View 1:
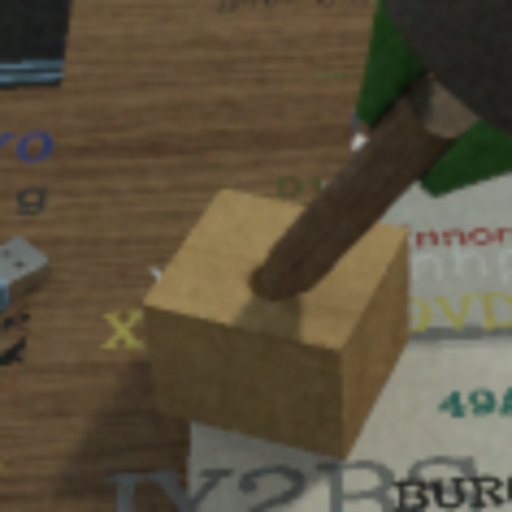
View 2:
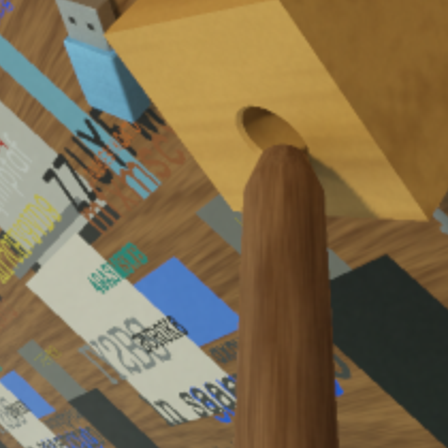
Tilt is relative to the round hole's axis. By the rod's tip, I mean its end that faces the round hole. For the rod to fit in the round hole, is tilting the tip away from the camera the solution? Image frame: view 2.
No
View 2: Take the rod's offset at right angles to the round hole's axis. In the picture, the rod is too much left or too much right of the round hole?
Too much right
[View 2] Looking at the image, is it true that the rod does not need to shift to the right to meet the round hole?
Yes
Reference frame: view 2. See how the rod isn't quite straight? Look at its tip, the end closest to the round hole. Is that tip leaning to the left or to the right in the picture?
Left
